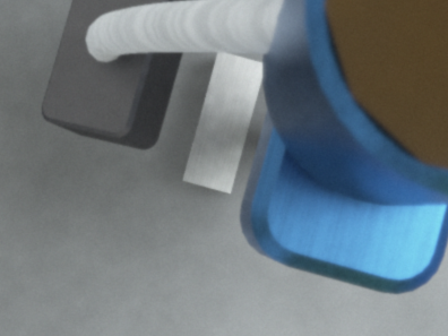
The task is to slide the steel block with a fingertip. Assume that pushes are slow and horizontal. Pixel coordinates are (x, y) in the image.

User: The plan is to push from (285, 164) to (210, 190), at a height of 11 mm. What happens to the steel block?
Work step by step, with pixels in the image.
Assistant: In the image, it goes mostly left.
The center of mass is at (223, 124).
The push's line passes below the center of mass.
Pushing left, below the center of mass, turns it clockwise.
Answer: It slides, and turns clockwise by about 20° (seen from above).
